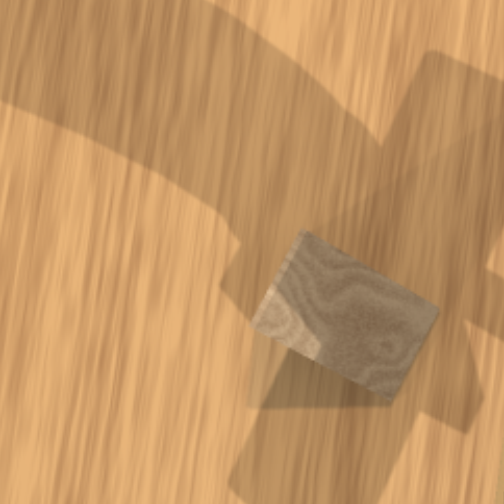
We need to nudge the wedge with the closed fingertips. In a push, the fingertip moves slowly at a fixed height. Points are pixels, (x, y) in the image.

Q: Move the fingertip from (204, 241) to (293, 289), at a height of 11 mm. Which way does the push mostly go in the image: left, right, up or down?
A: right

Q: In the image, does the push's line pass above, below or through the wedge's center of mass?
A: Through it

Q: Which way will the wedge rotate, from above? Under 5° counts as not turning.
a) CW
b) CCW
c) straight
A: c
